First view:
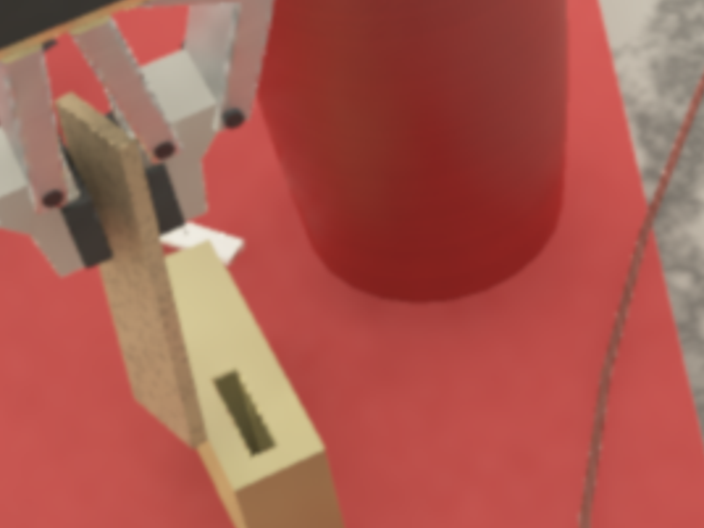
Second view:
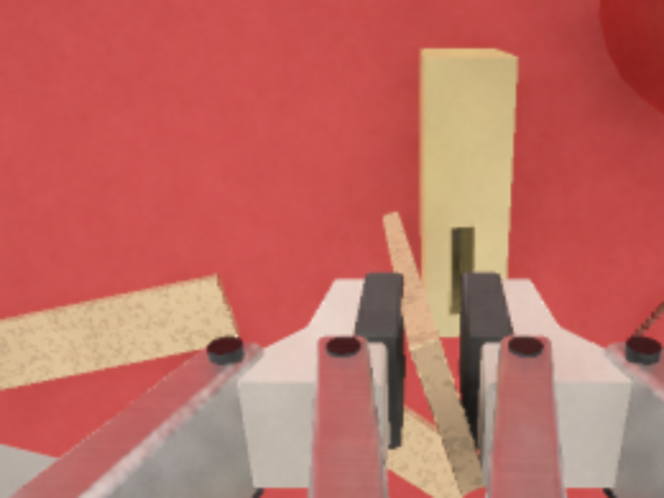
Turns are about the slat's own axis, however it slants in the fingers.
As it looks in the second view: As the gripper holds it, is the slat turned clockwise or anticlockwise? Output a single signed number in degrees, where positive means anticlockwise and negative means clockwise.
+17
